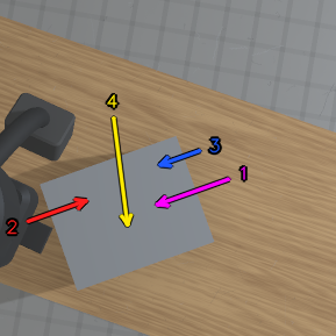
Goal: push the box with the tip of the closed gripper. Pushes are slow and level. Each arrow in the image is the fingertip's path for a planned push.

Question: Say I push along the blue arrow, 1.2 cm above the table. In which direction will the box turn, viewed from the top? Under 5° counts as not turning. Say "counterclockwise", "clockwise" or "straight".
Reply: counterclockwise
